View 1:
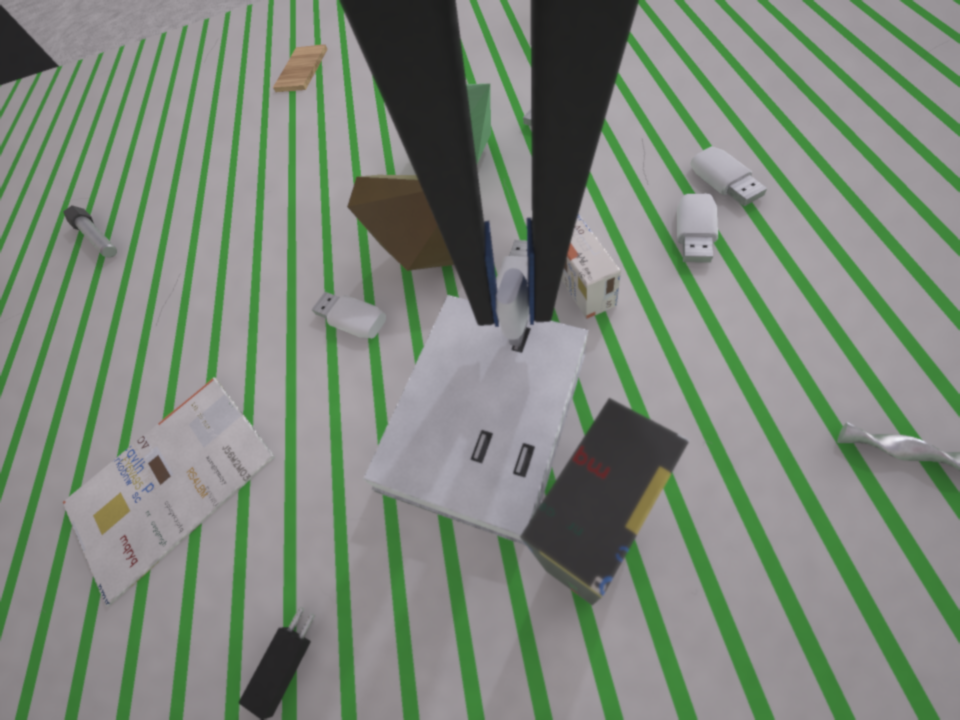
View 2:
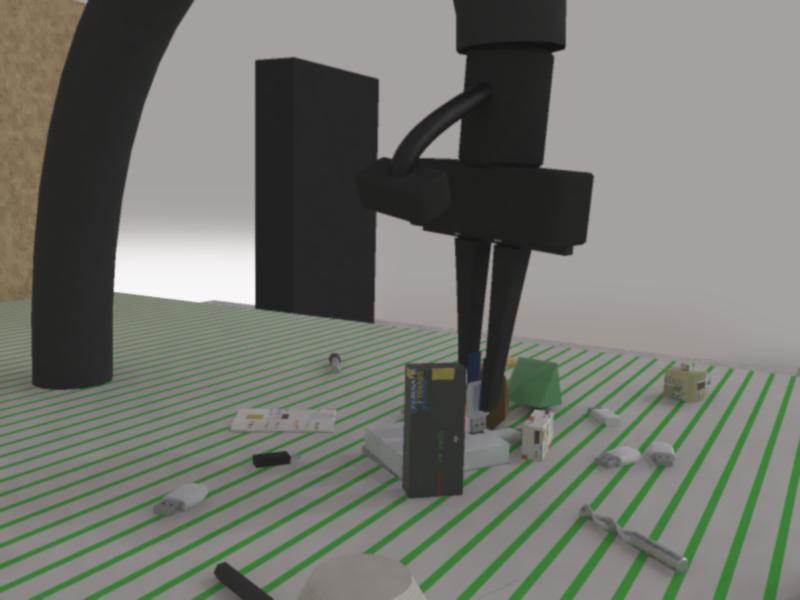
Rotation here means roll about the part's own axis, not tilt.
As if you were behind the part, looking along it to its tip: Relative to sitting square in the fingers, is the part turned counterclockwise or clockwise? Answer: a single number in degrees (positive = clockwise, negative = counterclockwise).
19
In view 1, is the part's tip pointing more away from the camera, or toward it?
Away
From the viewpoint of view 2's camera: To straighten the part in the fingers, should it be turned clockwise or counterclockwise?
Counterclockwise
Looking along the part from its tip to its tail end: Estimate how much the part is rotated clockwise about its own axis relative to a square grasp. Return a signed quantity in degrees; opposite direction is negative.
-19
